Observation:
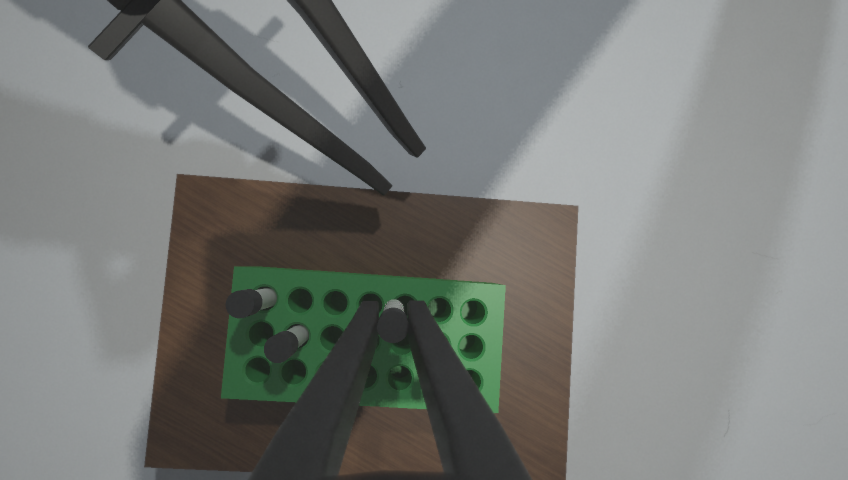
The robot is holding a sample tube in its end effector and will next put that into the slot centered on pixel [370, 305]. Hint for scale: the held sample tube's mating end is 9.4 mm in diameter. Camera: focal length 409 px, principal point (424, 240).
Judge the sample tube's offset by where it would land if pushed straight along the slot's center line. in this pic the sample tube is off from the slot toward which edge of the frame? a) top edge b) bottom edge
b

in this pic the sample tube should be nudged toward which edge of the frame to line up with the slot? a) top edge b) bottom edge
a

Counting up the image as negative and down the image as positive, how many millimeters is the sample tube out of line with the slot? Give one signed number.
+2 mm

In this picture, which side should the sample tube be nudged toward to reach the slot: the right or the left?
It should be nudged toward the left.

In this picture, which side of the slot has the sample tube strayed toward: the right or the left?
It has strayed toward the right.
